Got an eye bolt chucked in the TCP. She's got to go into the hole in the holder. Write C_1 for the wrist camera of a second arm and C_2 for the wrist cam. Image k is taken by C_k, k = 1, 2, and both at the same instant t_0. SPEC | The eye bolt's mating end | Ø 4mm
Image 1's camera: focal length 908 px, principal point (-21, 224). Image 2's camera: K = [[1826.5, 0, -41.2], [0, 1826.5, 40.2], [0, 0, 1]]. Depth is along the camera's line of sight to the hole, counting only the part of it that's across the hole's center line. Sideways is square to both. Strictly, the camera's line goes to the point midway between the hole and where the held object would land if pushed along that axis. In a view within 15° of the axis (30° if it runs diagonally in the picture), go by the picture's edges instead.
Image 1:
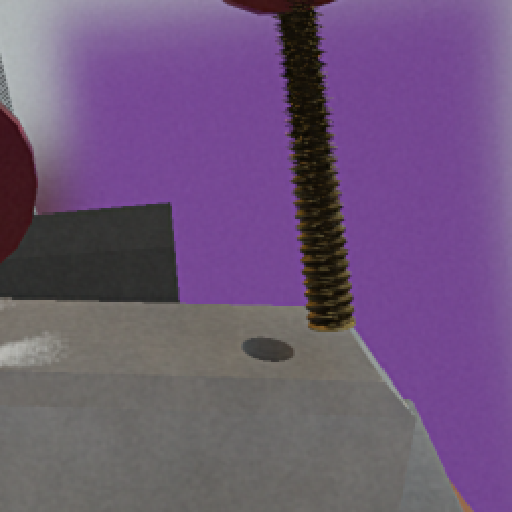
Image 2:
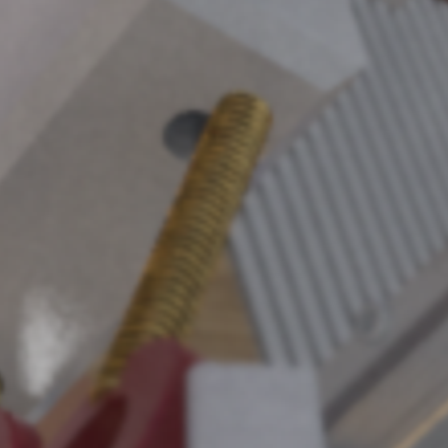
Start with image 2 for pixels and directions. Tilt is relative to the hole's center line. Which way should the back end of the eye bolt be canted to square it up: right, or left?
It should be canted right.
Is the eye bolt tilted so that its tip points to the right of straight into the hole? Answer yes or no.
yes
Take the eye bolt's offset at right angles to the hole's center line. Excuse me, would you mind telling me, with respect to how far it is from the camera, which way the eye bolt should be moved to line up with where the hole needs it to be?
Farther from the camera
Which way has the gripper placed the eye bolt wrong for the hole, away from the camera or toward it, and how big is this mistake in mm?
Toward the camera, 3.5 mm.
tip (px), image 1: (331, 326)
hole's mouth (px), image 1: (267, 349)
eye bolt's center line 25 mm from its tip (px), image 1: (298, 25)
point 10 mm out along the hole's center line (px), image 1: (280, 240)
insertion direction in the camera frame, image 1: [0.01, 0.94, 0.35]
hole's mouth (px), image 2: (194, 136)
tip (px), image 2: (244, 113)
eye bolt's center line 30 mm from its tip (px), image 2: (116, 422)
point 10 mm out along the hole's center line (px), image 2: (198, 227)
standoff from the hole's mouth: 2.6 mm
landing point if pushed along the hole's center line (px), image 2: (242, 91)
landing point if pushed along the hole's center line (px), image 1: (327, 353)
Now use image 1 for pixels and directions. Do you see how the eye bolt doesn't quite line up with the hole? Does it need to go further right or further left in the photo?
It needs to go further left.
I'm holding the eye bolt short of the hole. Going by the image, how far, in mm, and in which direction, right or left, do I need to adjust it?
4.8 mm, left
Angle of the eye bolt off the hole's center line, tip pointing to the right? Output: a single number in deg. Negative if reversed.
13
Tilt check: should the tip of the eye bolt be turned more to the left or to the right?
left
